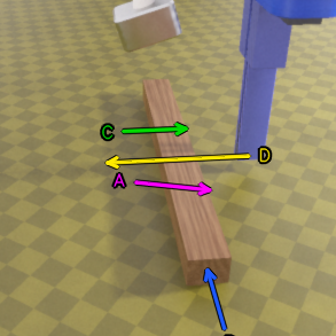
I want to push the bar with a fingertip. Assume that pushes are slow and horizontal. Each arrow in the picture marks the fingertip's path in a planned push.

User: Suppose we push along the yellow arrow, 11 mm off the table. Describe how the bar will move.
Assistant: It slides, and turns clockwise by about 30° (seen from above).
